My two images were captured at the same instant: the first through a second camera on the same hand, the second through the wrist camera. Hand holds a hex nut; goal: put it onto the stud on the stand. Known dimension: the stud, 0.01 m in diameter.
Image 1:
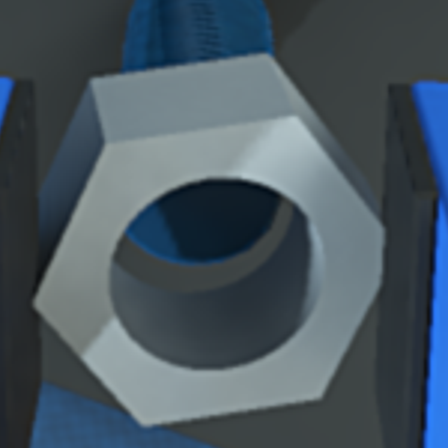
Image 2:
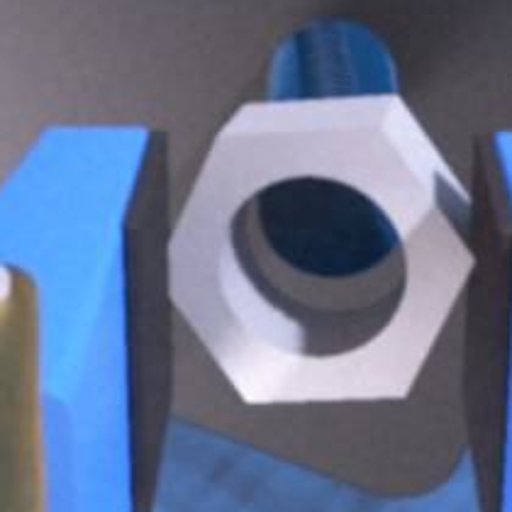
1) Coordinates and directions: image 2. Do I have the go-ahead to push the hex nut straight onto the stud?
Not yet. Swing the hex nut's tail end 8.2° right and 4.7° farther from the camera, pivoting on its leading end. Then push it straight on.
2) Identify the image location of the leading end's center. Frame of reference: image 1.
(194, 202)
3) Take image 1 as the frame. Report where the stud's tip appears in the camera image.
(195, 186)
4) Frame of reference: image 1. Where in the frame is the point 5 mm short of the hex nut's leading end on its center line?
(207, 244)
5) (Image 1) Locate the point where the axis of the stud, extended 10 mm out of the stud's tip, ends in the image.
(192, 256)
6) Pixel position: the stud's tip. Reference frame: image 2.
(333, 209)
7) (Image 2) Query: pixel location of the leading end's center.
(333, 226)
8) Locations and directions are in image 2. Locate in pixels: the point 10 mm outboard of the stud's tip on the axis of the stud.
(333, 269)
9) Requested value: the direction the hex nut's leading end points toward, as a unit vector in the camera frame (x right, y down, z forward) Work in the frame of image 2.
[0.16, -0.30, 0.94]
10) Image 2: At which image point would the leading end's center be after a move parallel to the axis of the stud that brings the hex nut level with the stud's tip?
(333, 211)
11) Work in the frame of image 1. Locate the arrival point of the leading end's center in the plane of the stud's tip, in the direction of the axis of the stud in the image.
(194, 184)
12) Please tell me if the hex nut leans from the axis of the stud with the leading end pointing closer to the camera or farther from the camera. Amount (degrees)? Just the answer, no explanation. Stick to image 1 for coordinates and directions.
4.4° closer
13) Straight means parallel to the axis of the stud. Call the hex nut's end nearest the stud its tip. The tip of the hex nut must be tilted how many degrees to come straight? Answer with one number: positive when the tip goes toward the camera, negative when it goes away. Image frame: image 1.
-4.4°
